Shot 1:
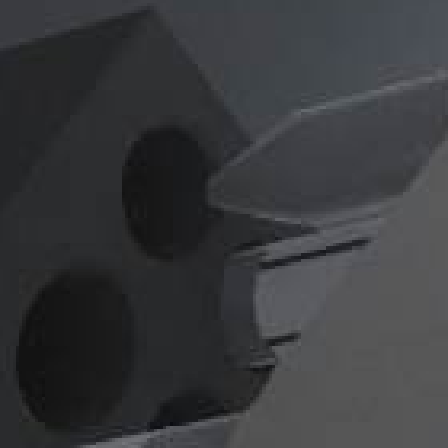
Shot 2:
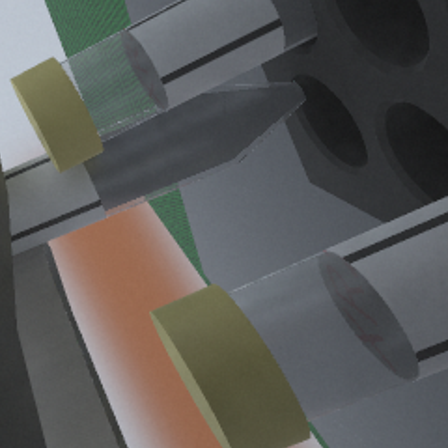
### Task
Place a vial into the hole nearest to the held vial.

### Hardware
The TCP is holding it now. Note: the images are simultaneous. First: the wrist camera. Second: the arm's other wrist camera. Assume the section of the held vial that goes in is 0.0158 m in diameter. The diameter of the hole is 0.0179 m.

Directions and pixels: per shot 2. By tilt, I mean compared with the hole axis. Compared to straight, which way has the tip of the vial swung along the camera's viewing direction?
Toward the camera
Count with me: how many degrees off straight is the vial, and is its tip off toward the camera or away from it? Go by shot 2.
2 degrees, toward the camera.
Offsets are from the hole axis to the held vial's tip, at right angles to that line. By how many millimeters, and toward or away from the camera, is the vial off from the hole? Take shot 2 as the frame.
2 mm away from the camera.
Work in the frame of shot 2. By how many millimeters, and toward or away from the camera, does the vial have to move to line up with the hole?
2 mm toward the camera.
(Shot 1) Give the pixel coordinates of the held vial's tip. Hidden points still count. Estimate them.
(214, 192)
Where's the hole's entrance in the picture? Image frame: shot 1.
(176, 191)
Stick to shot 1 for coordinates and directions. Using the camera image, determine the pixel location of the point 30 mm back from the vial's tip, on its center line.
(413, 140)
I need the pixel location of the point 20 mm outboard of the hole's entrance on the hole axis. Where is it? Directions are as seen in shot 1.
(307, 157)
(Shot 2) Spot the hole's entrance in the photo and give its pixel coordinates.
(326, 124)
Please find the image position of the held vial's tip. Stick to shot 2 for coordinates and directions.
(298, 91)
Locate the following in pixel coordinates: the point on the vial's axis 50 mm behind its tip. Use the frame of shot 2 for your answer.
(35, 201)
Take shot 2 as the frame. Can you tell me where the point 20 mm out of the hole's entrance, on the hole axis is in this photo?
(215, 176)
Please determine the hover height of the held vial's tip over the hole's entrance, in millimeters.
0 mm
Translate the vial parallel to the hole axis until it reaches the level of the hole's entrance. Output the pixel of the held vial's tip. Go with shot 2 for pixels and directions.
(300, 91)
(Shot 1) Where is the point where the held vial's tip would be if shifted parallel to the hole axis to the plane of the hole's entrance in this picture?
(212, 193)
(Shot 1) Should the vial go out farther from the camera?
No
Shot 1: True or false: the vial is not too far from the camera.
False
